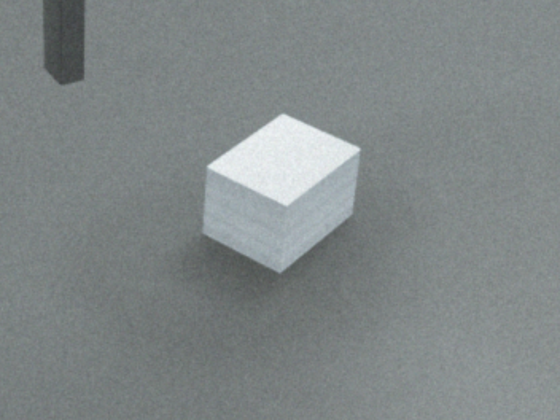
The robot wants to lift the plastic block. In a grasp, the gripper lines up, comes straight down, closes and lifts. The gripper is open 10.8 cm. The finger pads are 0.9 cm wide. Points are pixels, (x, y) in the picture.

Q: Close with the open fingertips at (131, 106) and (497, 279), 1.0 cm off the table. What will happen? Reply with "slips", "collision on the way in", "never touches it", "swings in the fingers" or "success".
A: success
